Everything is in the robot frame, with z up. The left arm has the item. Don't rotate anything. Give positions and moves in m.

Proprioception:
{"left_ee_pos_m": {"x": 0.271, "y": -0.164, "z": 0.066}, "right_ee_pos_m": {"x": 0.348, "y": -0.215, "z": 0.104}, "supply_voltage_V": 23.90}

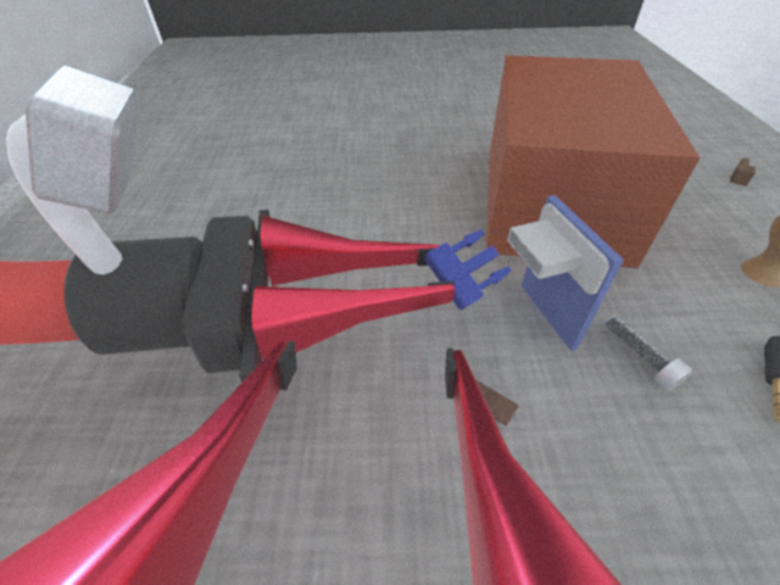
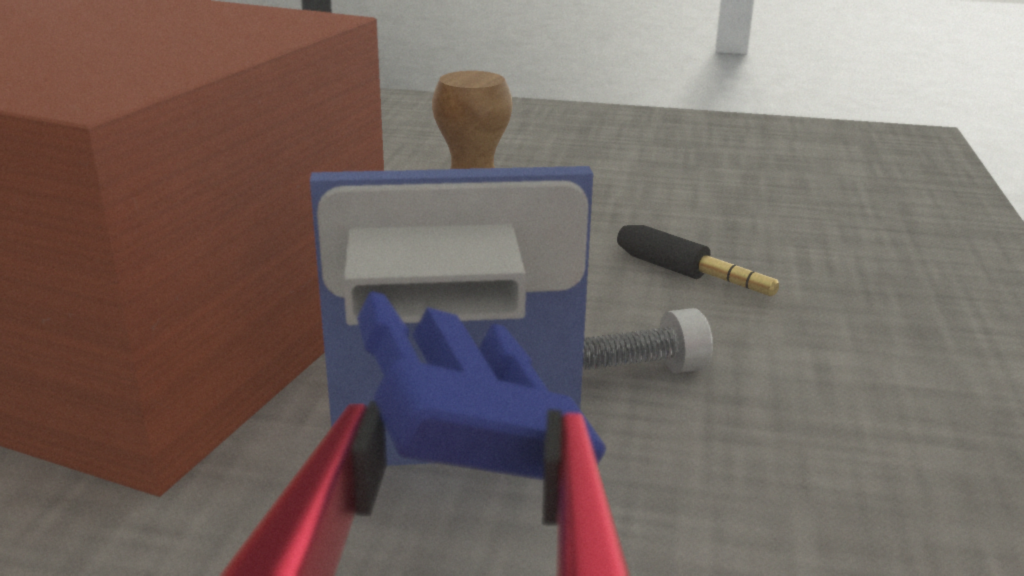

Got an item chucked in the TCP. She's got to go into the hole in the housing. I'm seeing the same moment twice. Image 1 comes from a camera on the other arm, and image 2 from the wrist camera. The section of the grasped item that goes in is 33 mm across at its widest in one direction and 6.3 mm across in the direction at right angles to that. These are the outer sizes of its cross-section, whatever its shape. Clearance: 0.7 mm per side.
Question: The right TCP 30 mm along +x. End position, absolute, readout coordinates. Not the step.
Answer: {"x": 0.378, "y": -0.215, "z": 0.104}
